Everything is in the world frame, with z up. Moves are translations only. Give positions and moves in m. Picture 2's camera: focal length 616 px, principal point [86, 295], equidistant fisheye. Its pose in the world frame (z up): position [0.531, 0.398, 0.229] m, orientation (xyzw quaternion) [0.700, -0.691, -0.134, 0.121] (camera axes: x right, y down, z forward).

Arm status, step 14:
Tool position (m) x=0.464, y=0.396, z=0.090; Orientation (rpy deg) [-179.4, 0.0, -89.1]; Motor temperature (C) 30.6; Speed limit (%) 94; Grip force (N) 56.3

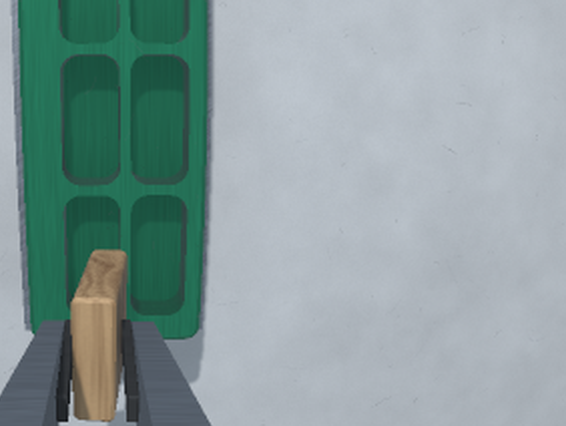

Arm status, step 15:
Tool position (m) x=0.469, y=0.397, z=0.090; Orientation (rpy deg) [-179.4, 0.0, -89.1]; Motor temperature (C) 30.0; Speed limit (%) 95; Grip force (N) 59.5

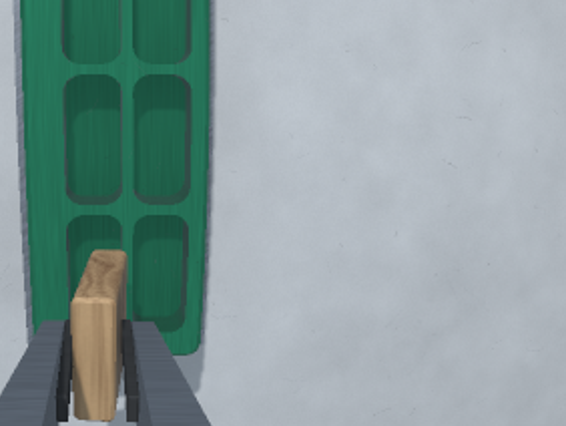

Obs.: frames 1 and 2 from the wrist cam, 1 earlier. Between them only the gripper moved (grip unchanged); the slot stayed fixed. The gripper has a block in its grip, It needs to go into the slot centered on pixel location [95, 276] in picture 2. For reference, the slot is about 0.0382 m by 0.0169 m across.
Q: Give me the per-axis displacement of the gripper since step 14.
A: x=0.005, y=0.001, z=0.000
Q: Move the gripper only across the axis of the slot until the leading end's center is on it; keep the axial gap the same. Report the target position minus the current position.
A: x=0.002, y=0.004, z=0.000
